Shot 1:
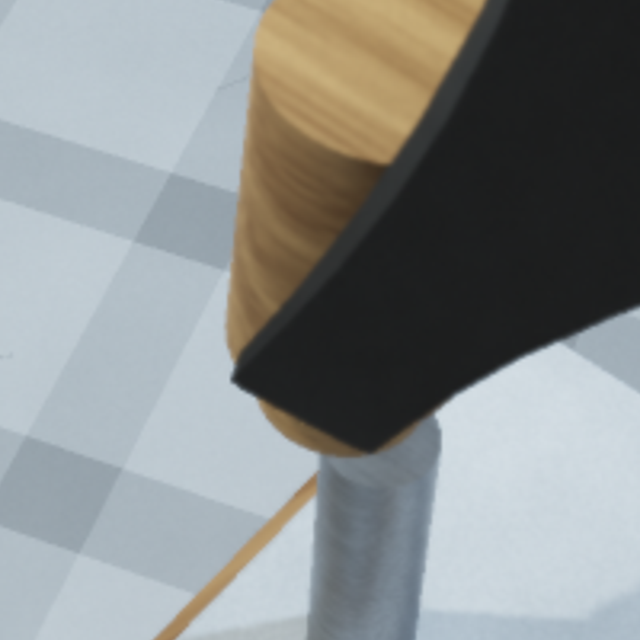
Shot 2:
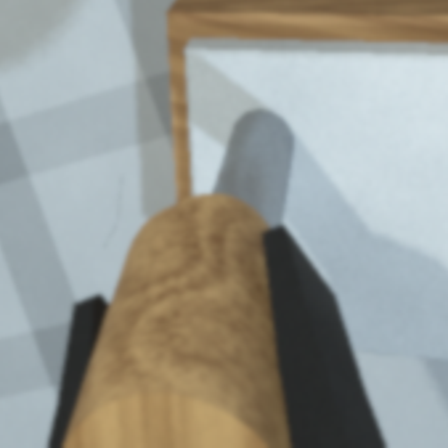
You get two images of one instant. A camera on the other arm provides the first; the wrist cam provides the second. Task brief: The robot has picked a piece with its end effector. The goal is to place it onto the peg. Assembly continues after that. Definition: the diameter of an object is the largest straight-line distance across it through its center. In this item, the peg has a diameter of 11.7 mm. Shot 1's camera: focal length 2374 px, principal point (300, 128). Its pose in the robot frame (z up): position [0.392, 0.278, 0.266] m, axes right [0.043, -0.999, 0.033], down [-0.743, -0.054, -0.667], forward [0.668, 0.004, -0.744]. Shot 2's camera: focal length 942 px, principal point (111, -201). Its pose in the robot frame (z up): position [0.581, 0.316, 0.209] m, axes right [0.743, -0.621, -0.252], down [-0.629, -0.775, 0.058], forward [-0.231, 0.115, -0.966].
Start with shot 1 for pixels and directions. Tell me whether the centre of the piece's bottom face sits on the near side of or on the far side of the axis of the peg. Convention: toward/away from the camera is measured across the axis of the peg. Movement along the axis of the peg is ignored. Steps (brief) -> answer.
Shot 1: leading end at (341, 386), peg at (381, 436)
Shot 2: leading end at (217, 249), peg at (235, 255)
Let g be the gap along the axis, d the offset away from shot 1's camera, and s the offset to the right in shot 1
s ≈ -4.2 mm
In shot 1 it looks 4.3 mm out along the axis: 0.57 g + 0.82 d + 0.01 s = 4.3
In shot 2 it looks 0.0 mm out along the axis: 0.5 g - 0.66 d + 0.57 s = 0.0
Solving: g = 6.1 mm, d = 1.0 mm
Answer: far side
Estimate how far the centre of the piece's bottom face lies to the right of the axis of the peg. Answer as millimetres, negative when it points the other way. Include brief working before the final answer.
Leading end at (341, 386), peg at (381, 436)
Gap along the axis ≈ 6.2 mm
Pushed straight on, it lands at (338, 424)
Its miss has a component of 43.9 px left
Scale that way ≈ 10.48 px/mm
Offset = 43.9 / 10.48 = 4.2 mm
Answer: -4.2
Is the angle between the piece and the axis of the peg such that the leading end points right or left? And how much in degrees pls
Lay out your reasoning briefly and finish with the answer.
Leading end at (341, 386)
30 mm back along its center line: (376, 173)
If it were straight, that would be at (357, 178)
The difference has a component of 18.6 px right
At about 11.85 px/mm, that's 18.6 / 11.85 = 1.6 mm
Its back end leans asin(1.6 / 30) = 3° that way, so its leading end points left
Answer: left, 3 degrees
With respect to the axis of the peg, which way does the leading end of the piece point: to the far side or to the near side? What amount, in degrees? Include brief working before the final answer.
Leading end at (341, 386)
30 mm back along its center line: (376, 173)
If it were straight, that would be at (357, 178)
The difference has a component of 6.9 px to the far side
At about 8.96 px/mm, that's 6.9 / 8.96 = 0.8 mm
Its back end leans asin(0.8 / 30) = 2° that way, so its leading end points to the near side
Answer: near side, 2 degrees
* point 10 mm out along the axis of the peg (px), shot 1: (387, 374)
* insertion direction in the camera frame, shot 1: [-0.03, 0.67, 0.74]
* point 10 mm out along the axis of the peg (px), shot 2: (226, 295)
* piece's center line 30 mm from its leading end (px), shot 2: (191, 405)
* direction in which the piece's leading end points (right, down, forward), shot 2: [0.20, -0.08, 0.98]
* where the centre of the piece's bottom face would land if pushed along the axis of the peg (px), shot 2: (223, 227)
